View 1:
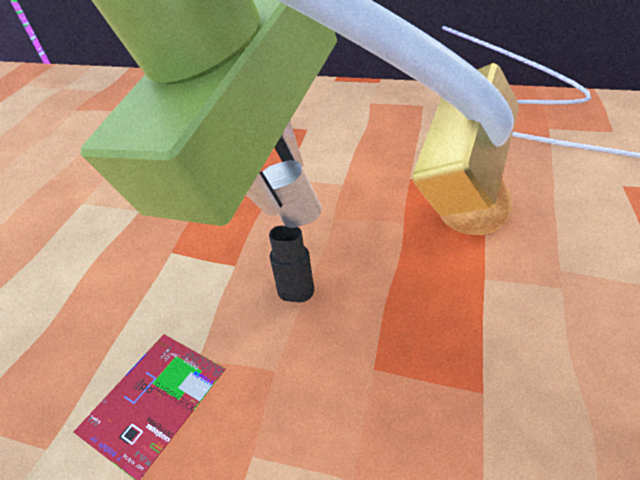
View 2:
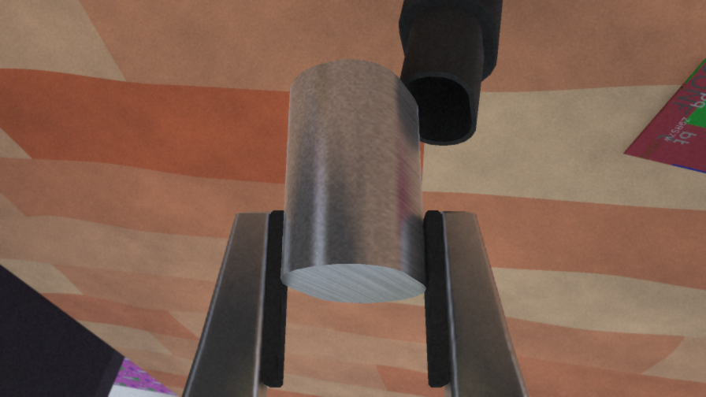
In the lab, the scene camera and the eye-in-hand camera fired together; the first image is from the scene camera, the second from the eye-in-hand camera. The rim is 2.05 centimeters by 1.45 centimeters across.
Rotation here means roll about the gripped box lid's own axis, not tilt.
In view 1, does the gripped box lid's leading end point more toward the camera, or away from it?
away

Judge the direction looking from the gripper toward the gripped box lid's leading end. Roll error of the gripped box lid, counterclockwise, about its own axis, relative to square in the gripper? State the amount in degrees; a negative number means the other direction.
27

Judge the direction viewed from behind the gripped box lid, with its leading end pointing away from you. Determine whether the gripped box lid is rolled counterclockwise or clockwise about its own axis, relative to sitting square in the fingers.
counterclockwise

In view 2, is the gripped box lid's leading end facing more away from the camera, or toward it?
away
